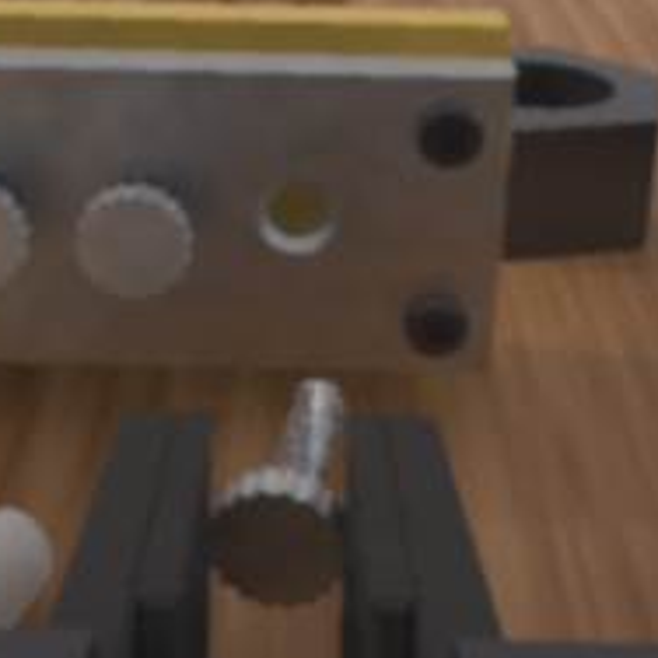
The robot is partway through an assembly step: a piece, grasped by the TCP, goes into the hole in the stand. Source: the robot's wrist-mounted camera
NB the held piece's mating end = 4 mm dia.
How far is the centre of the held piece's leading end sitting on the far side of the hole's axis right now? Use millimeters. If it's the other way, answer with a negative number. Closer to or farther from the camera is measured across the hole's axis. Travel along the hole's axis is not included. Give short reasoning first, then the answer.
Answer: Tip at [319, 400], hole at [297, 215]
Gap along the axis ≈ 17.8 mm
Pushed straight in, it lands at [316, 300]
Its miss has a component of 85.6 px away from the camera
Scale that way ≈ 10.07 px/mm
Offset = 85.6 / 10.07 = 8.5 mm
So: 8.5
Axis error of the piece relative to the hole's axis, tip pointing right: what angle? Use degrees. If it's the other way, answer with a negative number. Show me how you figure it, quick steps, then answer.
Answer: Tip at [319, 400]
10 mm back along its center line: [298, 471]
If it were straight, that would be at [321, 471]
The difference has a component of 22.6 px left
At about 13.69 px/mm, that's 22.6 / 13.69 = 1.7 mm
Its back end leans asin(1.7 / 10) = 10° that way, so its tip points right
So: 10
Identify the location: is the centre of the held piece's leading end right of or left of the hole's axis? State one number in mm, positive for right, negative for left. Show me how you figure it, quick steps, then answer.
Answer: Tip at [319, 400], hole at [297, 215]
Gap along the axis ≈ 17.8 mm
Pushed straight in, it lands at [316, 300]
Its miss has a component of 17.7 px right
Scale that way ≈ 11.08 px/mm
Offset = 17.7 / 11.08 = 1.6 mm
So: 1.6
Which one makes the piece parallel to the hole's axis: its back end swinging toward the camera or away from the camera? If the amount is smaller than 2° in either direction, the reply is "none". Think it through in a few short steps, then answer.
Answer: Tip at [319, 400]
10 mm back along its center line: [298, 471]
If it were straight, that would be at [321, 471]
The difference has a component of 0.3 px away from the camera
At about 11.68 px/mm, that's 0.3 / 11.68 = 0.0 mm
Its back end leans asin(0.0 / 10) = 0° that way
So: none
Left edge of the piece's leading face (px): [294, 399]
